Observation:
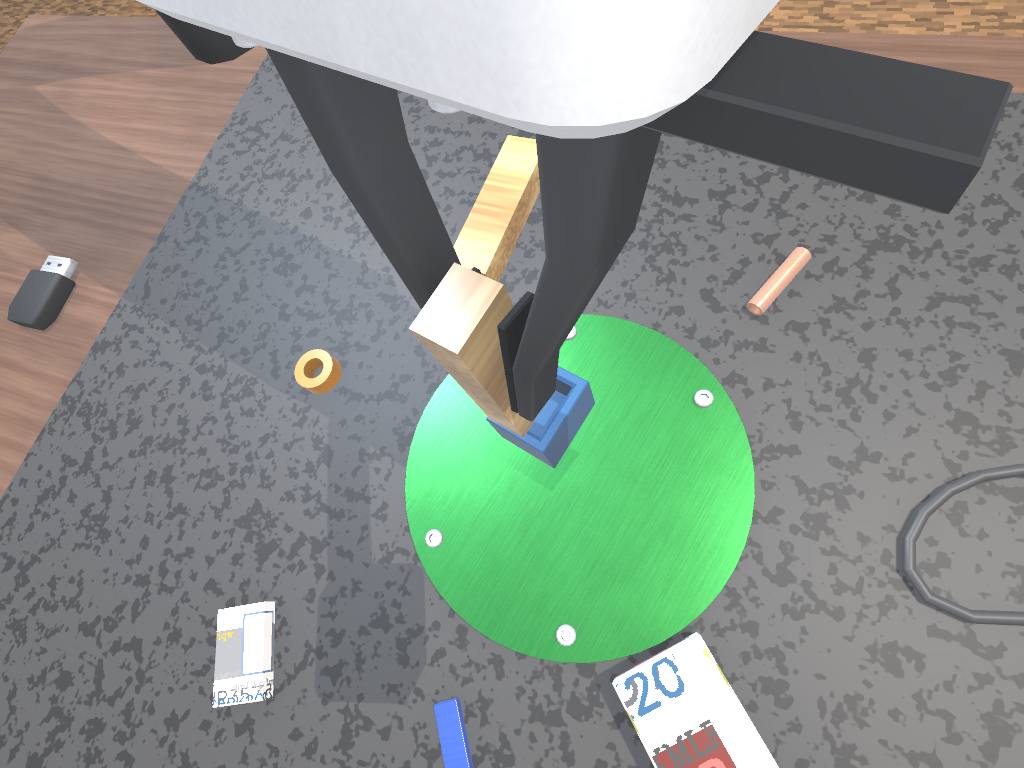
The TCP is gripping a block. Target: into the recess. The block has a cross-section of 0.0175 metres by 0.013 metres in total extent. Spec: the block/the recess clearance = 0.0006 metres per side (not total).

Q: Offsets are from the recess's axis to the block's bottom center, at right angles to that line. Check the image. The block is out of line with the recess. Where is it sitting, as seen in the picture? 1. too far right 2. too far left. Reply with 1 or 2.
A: 2

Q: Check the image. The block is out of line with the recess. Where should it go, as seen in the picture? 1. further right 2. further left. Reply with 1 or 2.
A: 1

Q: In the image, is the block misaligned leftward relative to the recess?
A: Yes

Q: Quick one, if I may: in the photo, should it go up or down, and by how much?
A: Up, 1.3 mm

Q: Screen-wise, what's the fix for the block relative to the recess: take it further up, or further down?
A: Take it further up on the screen.

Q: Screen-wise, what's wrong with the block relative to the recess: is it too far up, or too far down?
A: It's too far down on the screen.
